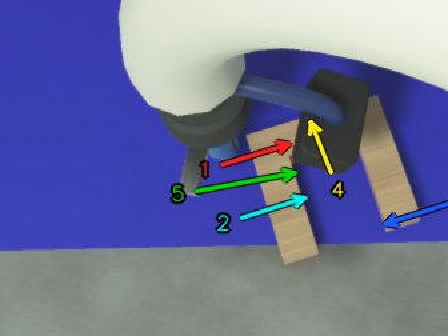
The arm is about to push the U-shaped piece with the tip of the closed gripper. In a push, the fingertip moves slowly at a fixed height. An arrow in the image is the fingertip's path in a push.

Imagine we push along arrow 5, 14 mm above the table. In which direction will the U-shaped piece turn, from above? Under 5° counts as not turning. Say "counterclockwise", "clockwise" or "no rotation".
no rotation

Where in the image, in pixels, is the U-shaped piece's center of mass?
(329, 168)

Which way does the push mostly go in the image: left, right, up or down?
right
